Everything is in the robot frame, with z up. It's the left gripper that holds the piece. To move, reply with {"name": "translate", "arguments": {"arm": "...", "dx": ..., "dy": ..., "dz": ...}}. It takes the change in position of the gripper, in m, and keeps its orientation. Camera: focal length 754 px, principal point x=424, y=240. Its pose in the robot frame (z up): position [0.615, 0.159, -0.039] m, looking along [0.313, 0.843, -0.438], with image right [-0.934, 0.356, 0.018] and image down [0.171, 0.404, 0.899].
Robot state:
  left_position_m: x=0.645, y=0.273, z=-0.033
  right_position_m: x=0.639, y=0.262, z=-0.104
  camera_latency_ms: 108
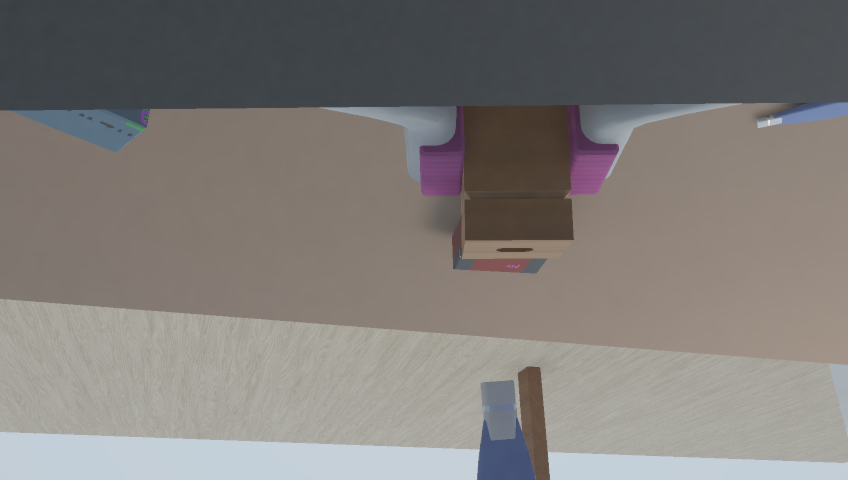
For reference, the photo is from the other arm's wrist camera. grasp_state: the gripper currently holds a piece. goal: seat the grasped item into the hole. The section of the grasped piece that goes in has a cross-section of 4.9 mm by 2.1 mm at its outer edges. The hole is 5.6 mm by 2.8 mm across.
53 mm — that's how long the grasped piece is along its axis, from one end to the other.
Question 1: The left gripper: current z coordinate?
-0.033 m

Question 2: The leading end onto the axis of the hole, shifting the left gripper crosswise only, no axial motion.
{"name": "translate", "arguments": {"arm": "left", "dx": -0.003, "dy": 0.001, "dz": 0.000}}
